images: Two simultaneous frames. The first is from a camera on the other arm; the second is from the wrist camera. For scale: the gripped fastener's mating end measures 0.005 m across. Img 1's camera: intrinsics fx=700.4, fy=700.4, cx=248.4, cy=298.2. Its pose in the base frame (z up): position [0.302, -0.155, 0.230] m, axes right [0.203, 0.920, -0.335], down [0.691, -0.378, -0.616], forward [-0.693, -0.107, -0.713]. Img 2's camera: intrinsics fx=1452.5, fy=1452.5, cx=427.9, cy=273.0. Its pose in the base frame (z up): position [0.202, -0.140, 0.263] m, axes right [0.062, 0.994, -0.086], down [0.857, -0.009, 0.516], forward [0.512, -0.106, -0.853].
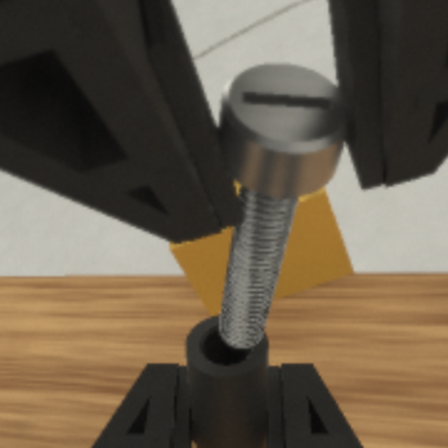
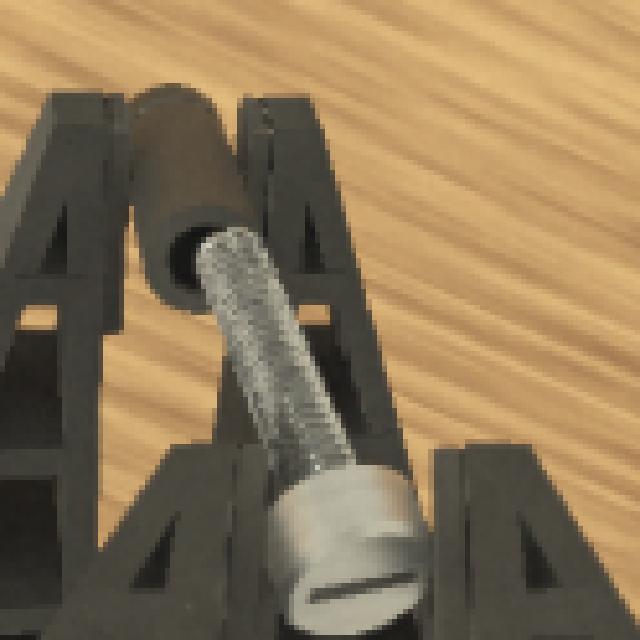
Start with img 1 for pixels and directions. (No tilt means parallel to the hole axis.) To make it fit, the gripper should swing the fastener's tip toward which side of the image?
Right
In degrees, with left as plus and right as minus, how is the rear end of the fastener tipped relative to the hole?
-7°
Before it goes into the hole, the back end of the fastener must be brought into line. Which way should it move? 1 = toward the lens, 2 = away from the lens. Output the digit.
2
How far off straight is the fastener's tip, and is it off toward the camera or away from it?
10°, away from the camera
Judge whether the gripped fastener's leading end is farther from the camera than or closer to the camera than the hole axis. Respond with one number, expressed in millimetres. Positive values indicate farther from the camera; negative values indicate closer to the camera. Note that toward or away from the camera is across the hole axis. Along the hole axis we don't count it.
1.0
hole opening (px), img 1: (226, 344)
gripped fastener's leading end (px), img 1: (241, 329)
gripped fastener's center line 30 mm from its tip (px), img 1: (287, 105)
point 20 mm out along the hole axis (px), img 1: (221, 190)
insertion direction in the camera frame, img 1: [0.00, 0.71, 0.71]
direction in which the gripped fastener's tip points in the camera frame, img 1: [-0.12, 0.57, 0.81]
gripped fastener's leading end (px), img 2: (229, 254)
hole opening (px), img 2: (205, 260)
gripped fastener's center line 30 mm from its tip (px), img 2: (361, 580)
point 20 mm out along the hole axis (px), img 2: (248, 418)
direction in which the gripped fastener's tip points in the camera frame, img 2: [-0.34, -0.62, 0.70]
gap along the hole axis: 1.2 mm
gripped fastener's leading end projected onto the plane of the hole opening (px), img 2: (227, 247)
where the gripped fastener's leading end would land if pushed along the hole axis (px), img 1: (241, 336)
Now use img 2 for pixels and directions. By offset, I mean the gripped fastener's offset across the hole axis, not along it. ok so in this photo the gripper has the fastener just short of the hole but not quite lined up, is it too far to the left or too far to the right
too far to the right
